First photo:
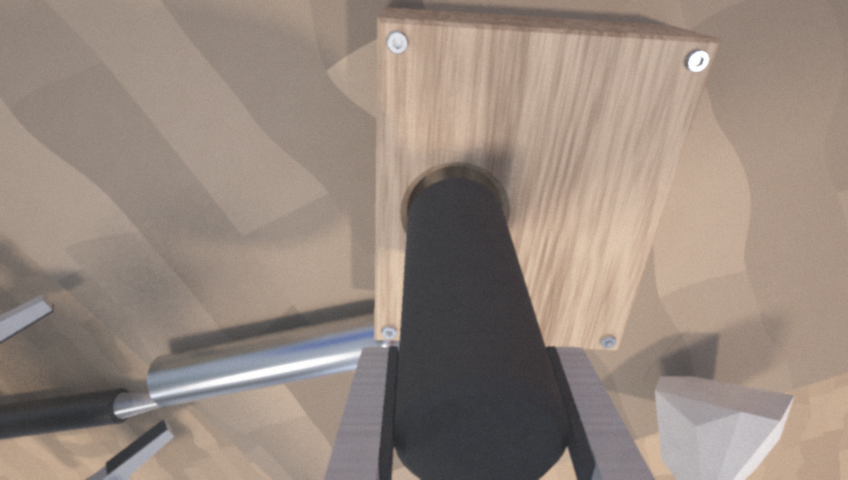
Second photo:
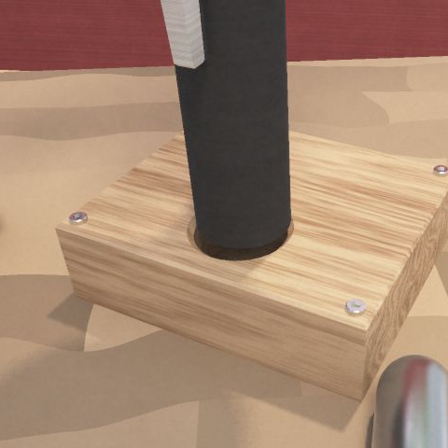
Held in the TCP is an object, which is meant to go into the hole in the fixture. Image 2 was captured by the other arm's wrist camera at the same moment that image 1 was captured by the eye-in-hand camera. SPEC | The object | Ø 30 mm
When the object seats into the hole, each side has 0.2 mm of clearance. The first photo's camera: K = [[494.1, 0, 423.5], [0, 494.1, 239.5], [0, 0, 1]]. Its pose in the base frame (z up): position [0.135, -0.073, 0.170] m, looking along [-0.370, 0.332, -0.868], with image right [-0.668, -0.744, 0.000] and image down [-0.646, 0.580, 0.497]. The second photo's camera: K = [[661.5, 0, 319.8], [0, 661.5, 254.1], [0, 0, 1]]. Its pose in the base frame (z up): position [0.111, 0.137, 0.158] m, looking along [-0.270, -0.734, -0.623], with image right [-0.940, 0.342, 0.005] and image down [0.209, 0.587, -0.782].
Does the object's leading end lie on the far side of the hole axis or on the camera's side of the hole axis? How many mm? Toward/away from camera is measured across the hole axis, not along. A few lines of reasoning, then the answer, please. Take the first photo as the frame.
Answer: The first photo: leading end at [455, 219], hole at [454, 213]
The second photo: leading end at [244, 224], hole at [240, 227]
Let g be the gap along the axis, d the offset away from the first photo's camera, and s the offset to the right in the first photo
s ≈ -0.1 mm
In the first photo it looks 1.9 mm out along the axis: 0.45 g + 0.89 d = 1.9
In the second photo it looks 0.7 mm out along the axis: 0.81 g - 0.22 d + 0.54 s = 0.7
Solving: g = 1.3 mm, d = 1.5 mm
Answer: Far side, 1.5 mm

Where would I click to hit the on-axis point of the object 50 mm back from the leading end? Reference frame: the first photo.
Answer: [467, 322]

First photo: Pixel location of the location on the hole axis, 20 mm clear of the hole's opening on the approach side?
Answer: [458, 246]

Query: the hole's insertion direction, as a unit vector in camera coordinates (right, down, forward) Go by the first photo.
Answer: [0.00, -0.50, 0.87]

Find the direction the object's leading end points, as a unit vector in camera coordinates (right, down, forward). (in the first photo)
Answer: [0.00, -0.50, 0.87]

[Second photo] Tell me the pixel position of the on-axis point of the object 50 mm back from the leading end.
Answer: [232, 76]

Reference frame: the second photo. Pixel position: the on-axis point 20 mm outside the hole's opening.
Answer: [236, 174]

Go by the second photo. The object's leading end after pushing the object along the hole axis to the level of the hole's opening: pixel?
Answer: [244, 228]

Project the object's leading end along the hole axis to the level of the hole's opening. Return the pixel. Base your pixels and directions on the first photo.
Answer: [455, 217]
